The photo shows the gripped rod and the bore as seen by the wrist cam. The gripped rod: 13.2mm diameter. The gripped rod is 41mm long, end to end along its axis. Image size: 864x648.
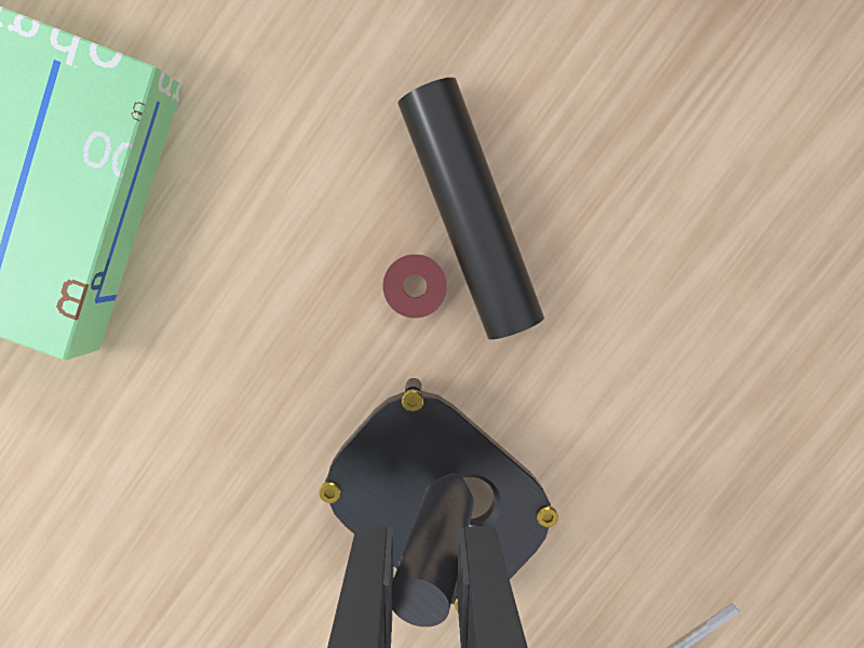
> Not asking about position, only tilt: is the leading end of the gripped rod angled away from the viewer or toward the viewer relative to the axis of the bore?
toward
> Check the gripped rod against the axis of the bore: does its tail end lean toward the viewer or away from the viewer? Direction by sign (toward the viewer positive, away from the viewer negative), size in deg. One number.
-13
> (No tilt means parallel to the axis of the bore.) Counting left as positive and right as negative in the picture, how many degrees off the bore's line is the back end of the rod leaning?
16°
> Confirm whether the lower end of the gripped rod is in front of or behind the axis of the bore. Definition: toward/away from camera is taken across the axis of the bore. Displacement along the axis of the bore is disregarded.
in front
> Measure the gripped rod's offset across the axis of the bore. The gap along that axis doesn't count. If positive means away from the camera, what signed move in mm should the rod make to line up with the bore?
+9.9 mm
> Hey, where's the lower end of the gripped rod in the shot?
(454, 481)
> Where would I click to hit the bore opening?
(470, 503)
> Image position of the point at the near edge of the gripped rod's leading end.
(452, 473)
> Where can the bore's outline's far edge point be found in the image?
(474, 527)
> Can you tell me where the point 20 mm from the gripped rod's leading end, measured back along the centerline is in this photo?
(439, 532)
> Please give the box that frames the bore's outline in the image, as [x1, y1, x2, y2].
[445, 479, 495, 527]
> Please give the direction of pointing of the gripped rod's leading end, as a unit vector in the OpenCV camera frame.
[0.21, -0.37, 0.90]
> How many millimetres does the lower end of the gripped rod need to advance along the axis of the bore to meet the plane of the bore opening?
6.6 mm
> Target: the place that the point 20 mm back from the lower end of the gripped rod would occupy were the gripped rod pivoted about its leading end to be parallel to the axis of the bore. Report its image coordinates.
(459, 513)
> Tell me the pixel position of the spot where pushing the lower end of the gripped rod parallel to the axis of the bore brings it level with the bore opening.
(453, 472)
